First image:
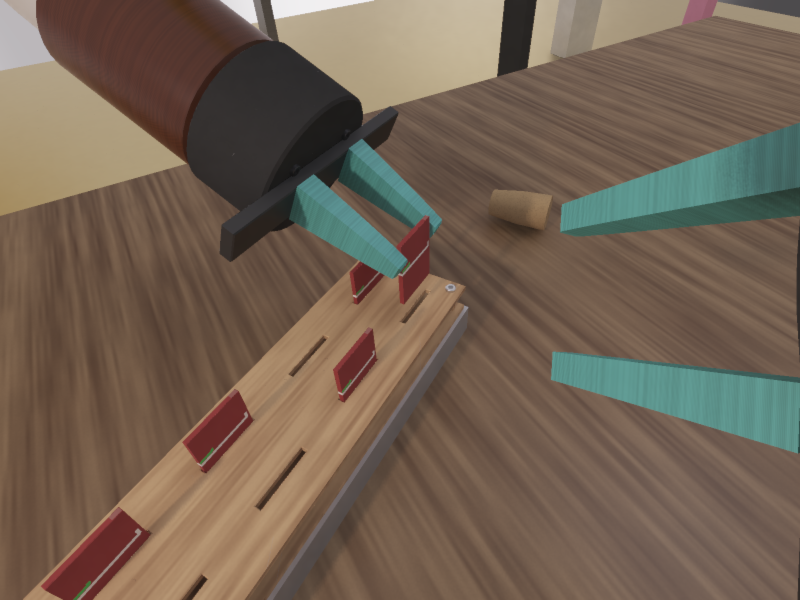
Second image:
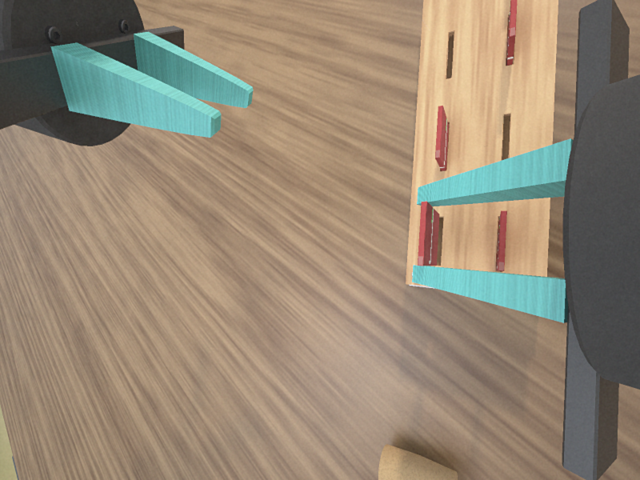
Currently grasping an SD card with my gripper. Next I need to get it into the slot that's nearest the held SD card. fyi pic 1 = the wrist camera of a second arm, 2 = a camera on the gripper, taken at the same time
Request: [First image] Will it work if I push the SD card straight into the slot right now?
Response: Yes. It's lined up and straight, so guide it straight in.
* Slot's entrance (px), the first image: x=415, y=305
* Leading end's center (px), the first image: x=415, y=287
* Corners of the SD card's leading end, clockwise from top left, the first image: x=425, y=271, x=429, y=273, x=404, y=304, x=400, y=303
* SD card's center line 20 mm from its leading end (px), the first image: x=414, y=253
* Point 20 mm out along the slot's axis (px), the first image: x=414, y=273
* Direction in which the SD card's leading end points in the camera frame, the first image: [0.05, 0.72, 0.69]
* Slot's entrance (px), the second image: x=439, y=241
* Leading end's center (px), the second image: x=435, y=240
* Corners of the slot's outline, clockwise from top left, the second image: x=437, y=216, x=443, y=216, x=440, y=266, x=434, y=265
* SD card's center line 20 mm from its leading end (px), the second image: x=428, y=236
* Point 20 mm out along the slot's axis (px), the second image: x=432, y=237
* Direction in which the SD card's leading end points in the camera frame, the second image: [0.51, 0.08, 0.86]
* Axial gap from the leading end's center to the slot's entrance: 11 mm
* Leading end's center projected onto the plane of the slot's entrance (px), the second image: x=439, y=241
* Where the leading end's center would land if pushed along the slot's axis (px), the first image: x=415, y=305
